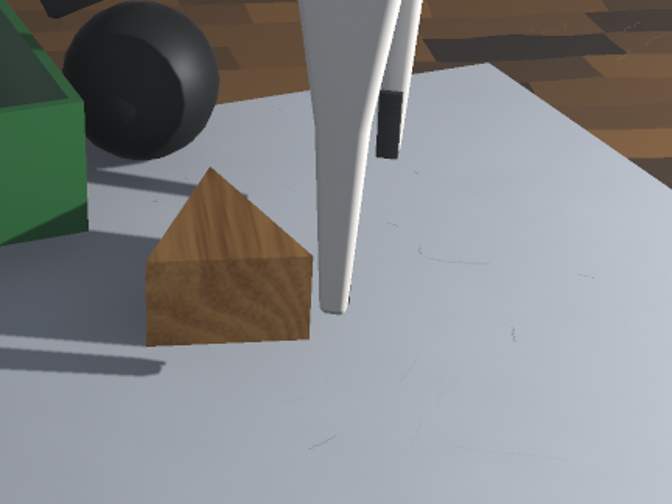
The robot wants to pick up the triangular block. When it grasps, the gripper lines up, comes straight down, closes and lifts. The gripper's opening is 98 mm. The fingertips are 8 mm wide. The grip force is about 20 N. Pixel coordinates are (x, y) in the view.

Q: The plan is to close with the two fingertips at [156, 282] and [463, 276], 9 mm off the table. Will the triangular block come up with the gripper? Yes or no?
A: Yes
